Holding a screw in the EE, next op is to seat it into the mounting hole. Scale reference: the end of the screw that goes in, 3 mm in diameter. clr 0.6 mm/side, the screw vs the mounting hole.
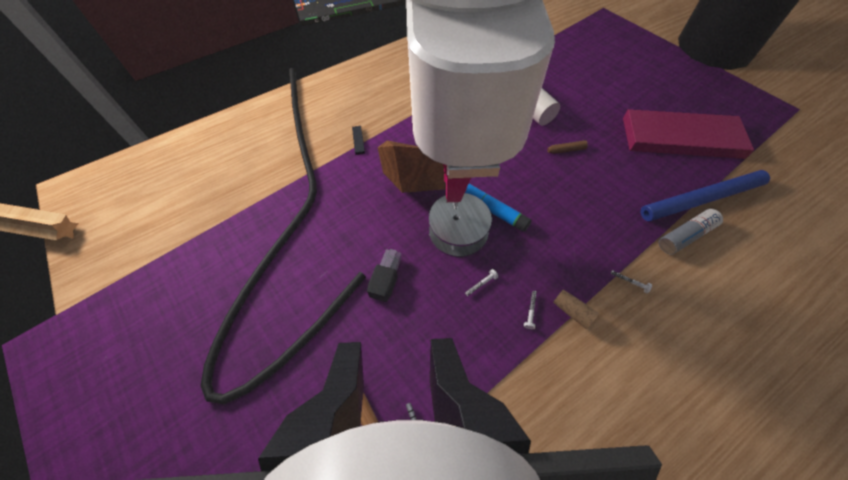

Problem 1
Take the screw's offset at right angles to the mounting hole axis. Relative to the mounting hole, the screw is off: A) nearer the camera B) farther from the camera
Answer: B
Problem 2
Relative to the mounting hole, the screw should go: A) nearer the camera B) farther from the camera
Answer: A
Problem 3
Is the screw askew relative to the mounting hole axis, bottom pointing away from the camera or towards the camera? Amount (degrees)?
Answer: 6 degrees away
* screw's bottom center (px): [456, 207]
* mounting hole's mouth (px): [456, 217]
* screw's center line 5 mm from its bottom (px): [455, 204]
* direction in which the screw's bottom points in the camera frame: [0.14, 0.41, 0.90]
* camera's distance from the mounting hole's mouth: 28.3 cm
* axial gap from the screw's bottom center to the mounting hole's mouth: 6.5 mm
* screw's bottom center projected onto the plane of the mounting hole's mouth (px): [455, 212]
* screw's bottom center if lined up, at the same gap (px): [456, 212]
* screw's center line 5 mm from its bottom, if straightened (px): [456, 203]
